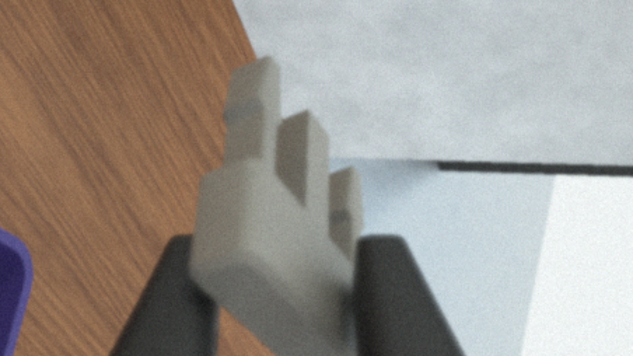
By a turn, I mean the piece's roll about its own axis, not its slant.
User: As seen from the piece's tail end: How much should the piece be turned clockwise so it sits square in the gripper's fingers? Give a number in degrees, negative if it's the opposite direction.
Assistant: 30
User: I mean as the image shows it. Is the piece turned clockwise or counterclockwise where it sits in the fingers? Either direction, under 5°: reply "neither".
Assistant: counterclockwise
